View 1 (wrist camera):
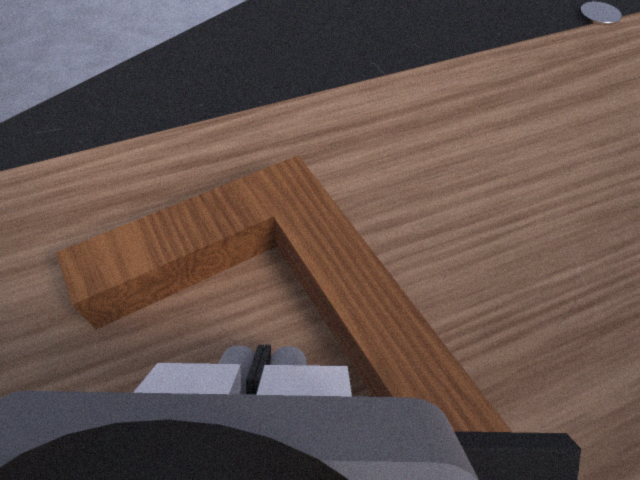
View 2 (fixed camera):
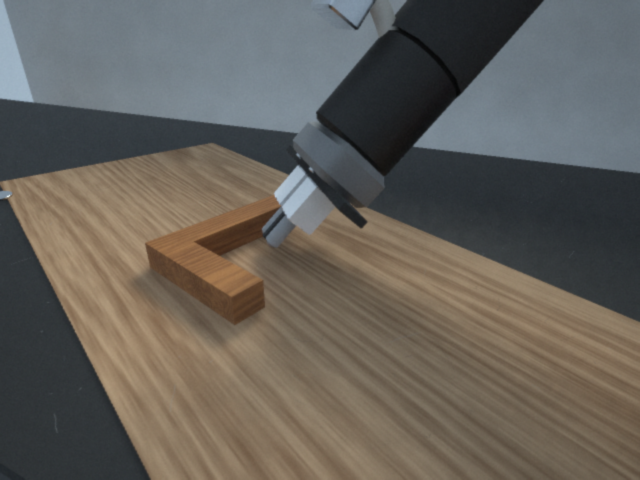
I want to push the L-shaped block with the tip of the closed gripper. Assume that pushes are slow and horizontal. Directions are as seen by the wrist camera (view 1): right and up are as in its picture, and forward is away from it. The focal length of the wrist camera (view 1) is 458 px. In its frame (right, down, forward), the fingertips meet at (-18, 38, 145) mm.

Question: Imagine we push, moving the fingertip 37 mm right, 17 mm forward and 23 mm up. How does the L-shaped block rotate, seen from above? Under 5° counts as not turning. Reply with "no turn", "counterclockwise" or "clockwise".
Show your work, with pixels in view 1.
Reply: The push goes from (264, 359) to (374, 281).
In view 1, it goes mostly right.
The center of mass is at (285, 277). Projected to the push's height, it's at (284, 273).
The push's line passes below the center of mass.
Pushing right, below the center of mass, turns it counterclockwise.
Answer: counterclockwise

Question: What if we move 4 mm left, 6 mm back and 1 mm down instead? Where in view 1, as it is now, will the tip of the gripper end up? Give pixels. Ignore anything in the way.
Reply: (248, 366)

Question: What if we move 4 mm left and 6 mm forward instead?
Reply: (254, 355)
